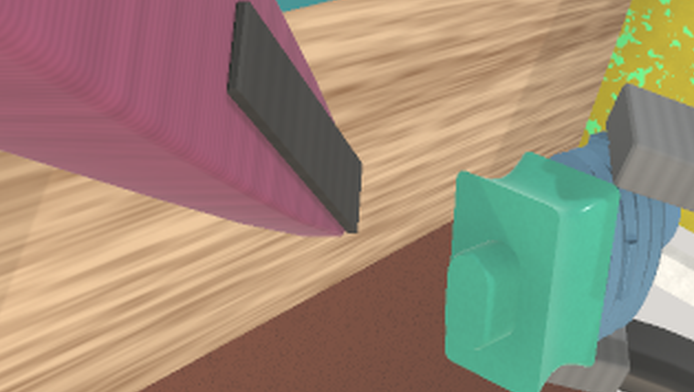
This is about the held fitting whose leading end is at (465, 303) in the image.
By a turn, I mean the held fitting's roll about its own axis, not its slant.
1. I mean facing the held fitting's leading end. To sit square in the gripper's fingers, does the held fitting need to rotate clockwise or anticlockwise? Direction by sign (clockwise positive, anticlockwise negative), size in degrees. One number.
19

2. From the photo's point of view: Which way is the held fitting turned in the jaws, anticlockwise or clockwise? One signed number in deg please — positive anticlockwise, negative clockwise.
19
